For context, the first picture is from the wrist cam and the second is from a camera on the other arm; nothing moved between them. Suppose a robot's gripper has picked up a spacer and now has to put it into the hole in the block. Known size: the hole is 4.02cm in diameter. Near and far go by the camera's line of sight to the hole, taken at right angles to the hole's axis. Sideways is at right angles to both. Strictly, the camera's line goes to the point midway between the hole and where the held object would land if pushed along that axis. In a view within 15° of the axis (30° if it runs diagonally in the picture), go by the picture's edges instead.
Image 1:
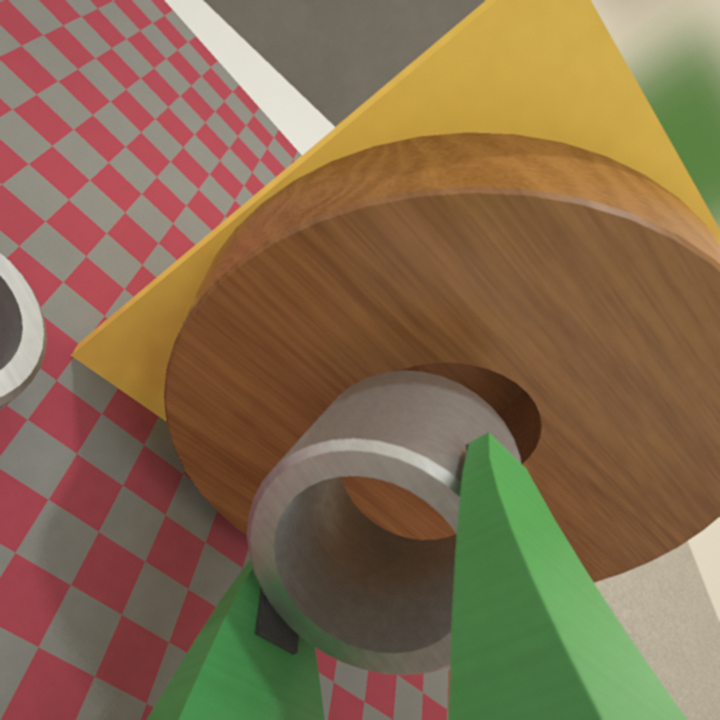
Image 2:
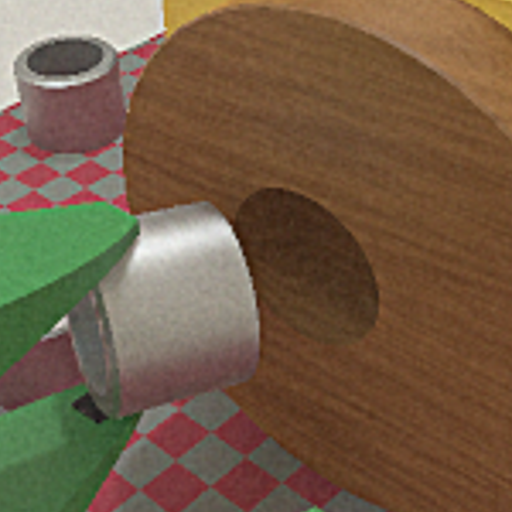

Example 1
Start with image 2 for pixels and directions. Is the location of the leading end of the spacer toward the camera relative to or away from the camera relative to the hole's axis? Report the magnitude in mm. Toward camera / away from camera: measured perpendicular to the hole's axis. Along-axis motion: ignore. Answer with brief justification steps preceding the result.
Image 2: leading end at [221, 292], hole at [303, 269]
Image 1: leading end at [413, 470], hole at [444, 432]
Let g be the gap along the axis, d the offset away from image 2's camera, and s the offset downward in image 2
s ≈ -7.3 mm
In image 2 it looks 16.7 mm out along the axis: 0.8 g + 0.6 d + 0.01 s = 16.7
In image 1 it looks -5.8 mm across the axis (right is positive): -1.0 d - 0.05 s = -5.8
Solving: g = 16.3 mm, d = 6.2 mm
So: Away, 6.2 mm

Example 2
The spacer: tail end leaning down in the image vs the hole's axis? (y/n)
No

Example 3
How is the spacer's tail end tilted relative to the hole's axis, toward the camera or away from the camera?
Away
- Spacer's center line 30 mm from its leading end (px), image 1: [368, 566]
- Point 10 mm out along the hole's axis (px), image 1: [445, 469]
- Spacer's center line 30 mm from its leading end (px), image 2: [85, 326]
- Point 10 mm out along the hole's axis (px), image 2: [274, 293]
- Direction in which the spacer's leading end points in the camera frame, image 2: [0.90, -0.23, 0.36]
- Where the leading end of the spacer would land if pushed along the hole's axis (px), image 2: [269, 254]
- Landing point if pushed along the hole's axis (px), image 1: [415, 407]

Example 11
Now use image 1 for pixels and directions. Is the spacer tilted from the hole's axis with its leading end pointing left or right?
Right

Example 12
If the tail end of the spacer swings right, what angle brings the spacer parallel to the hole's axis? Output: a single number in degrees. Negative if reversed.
11
